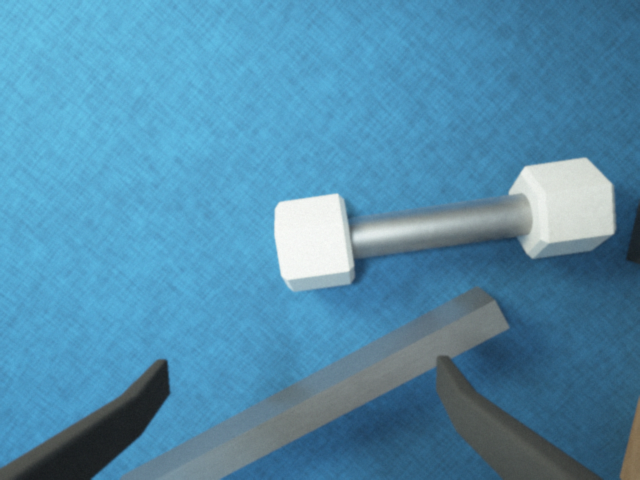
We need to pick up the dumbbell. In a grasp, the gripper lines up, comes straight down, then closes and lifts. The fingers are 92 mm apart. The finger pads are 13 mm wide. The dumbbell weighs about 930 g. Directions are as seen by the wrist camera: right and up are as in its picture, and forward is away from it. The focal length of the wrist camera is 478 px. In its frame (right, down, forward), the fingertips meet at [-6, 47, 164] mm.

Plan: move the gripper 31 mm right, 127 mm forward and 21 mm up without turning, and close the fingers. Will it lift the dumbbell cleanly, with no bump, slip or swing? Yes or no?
No

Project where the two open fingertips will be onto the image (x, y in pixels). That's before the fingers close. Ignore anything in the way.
[285, 283] and [436, 281]

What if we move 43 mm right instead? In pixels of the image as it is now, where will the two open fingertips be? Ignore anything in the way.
[293, 377] and [562, 374]

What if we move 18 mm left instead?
[118, 377] and [384, 374]
